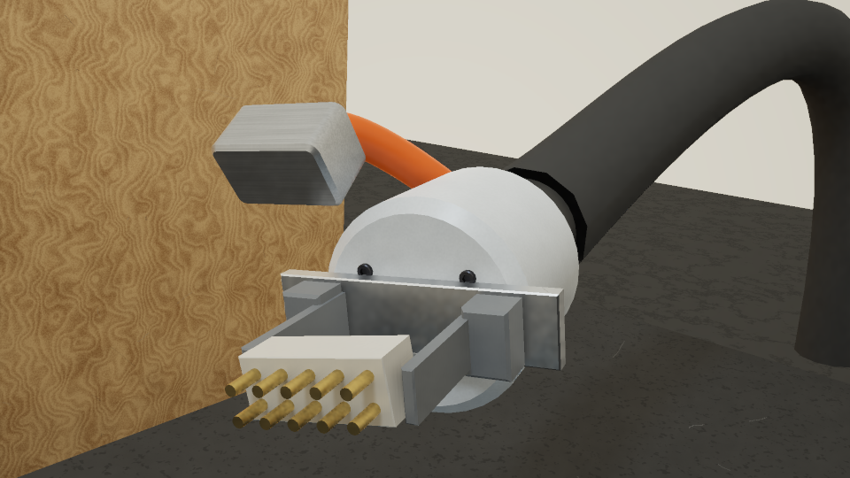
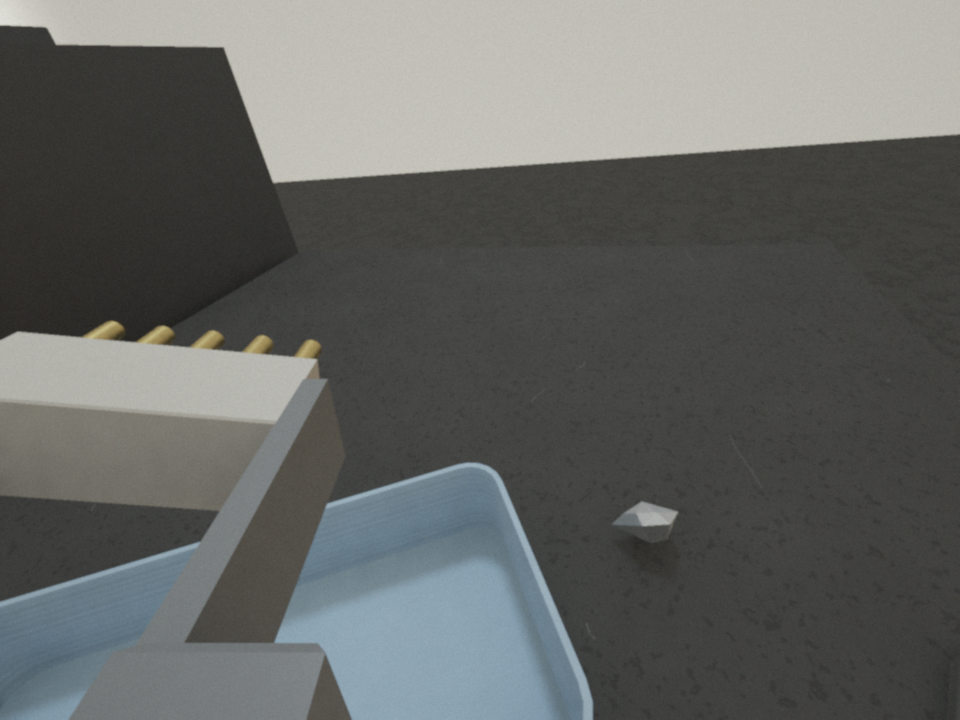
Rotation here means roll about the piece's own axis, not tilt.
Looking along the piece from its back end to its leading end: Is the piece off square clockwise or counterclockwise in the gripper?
clockwise

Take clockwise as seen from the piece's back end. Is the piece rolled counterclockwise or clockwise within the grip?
clockwise

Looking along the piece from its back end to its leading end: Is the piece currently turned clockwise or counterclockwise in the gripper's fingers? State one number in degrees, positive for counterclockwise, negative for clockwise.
-6
